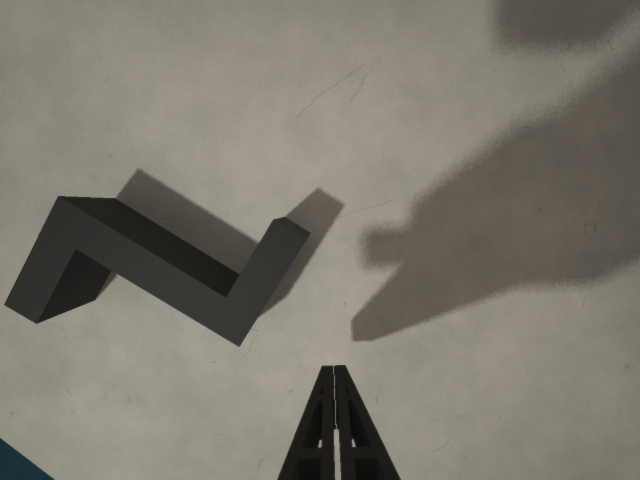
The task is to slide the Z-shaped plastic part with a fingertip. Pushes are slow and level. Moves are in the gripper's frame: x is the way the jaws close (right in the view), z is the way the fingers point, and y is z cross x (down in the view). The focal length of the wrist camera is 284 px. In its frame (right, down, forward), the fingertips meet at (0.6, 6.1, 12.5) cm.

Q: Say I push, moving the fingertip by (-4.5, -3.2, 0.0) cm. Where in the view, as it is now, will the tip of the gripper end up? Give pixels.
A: (227, 311)

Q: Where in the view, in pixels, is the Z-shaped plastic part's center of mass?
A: (171, 265)

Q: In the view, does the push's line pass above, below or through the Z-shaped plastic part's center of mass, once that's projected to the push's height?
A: Through it

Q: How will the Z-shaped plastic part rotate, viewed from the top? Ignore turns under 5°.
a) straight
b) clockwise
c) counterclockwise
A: a
